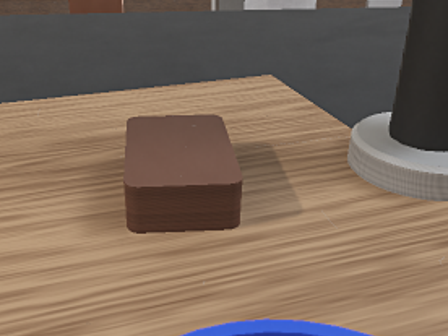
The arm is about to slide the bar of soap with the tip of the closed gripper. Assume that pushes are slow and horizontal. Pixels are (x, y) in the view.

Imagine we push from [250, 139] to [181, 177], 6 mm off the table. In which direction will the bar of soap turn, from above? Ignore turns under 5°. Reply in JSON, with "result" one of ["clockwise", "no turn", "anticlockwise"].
{"result": "anticlockwise"}
